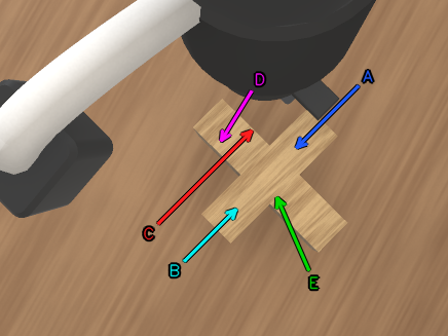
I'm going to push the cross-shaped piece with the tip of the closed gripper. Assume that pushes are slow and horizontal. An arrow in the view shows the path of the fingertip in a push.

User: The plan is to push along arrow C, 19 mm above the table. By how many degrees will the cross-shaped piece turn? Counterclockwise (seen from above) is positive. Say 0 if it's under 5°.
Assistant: -29
